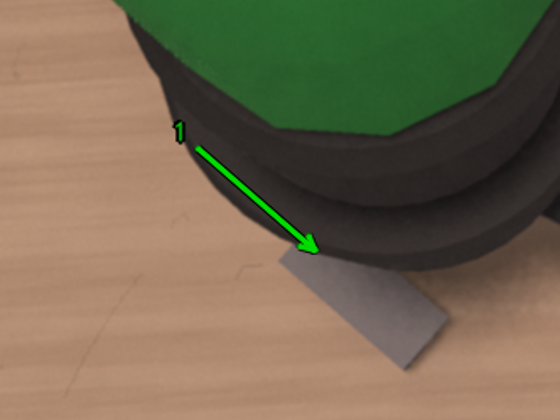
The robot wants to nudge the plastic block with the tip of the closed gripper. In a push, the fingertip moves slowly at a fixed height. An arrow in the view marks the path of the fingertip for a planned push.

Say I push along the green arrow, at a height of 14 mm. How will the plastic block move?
It slides along with almost no turn.
